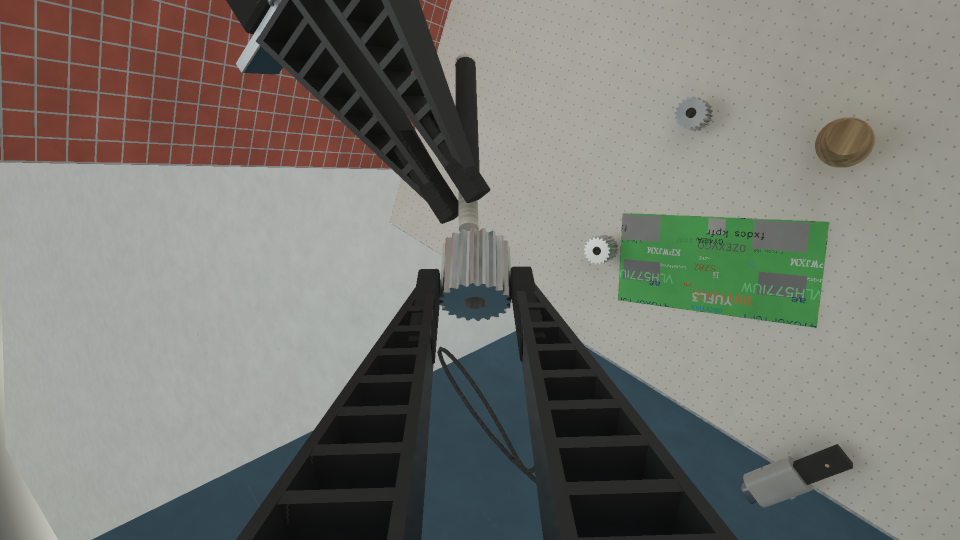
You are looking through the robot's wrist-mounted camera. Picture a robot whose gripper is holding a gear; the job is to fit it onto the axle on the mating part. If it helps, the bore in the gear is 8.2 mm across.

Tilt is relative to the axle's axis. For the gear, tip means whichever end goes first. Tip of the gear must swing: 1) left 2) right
1

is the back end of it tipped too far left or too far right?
left

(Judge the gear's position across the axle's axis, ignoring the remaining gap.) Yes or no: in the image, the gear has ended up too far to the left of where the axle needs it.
No
